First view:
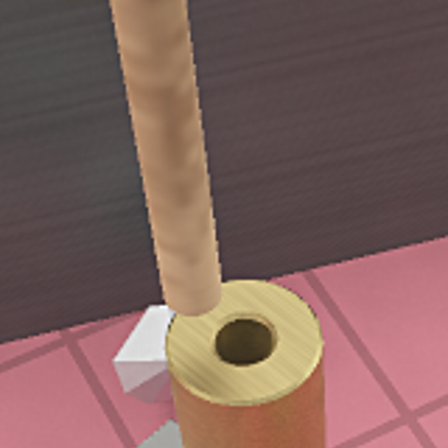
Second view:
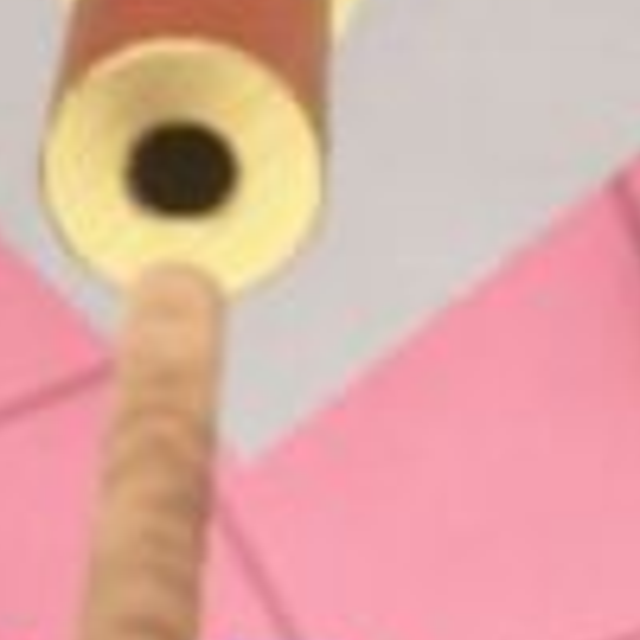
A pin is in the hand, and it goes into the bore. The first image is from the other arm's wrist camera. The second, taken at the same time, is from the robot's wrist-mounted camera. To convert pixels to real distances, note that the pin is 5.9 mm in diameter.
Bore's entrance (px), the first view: x=243, y=338
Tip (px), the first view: x=193, y=293
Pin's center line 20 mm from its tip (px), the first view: x=170, y=145
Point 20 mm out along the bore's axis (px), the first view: x=228, y=203
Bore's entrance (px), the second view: x=182, y=177
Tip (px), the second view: x=176, y=305
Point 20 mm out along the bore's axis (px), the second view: x=162, y=337
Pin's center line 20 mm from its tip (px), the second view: x=155, y=483
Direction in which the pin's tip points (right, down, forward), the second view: [0.12, -0.47, 0.87]
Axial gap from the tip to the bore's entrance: 0.76 cm
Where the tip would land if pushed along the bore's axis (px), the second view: x=183, y=246
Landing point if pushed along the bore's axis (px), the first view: x=200, y=341
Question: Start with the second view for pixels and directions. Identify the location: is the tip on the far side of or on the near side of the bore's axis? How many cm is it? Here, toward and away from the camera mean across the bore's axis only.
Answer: 0.44 cm to the far side
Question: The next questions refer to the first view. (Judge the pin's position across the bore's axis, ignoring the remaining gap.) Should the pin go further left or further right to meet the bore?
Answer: right
